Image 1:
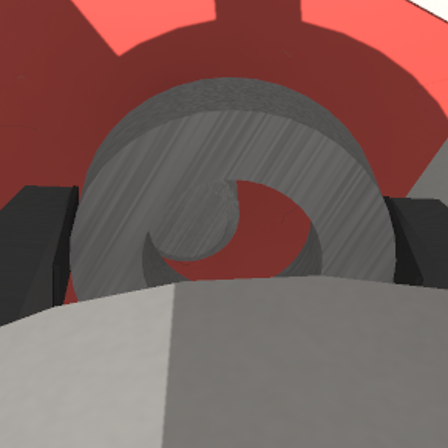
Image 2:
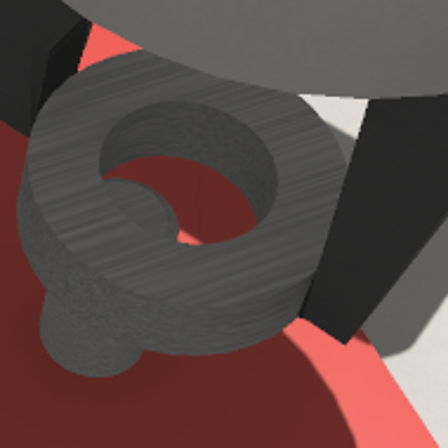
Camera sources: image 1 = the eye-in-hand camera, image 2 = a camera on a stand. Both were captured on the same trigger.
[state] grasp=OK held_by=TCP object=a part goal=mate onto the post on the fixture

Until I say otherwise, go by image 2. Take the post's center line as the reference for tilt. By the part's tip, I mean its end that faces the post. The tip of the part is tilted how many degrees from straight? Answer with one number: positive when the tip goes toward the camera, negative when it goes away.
+2°
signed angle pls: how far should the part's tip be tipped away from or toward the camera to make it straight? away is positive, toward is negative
+2°
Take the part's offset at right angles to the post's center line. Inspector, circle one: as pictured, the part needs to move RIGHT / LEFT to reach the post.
Left
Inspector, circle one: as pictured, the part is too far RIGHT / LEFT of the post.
Right
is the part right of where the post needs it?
yes
